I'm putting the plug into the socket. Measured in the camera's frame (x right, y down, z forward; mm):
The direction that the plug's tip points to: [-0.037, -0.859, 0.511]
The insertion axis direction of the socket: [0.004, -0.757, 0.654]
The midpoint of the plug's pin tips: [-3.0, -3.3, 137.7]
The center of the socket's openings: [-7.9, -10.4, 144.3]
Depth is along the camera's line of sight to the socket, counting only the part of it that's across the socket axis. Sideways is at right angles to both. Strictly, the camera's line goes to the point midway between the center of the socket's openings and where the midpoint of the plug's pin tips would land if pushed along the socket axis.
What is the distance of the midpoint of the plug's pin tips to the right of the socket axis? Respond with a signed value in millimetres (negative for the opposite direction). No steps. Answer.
4.9

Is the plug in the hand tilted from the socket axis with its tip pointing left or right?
left

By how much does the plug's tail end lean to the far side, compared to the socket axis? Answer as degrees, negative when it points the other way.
10

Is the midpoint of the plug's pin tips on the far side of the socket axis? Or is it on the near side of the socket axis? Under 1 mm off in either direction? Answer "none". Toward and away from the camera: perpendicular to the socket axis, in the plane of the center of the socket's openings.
none
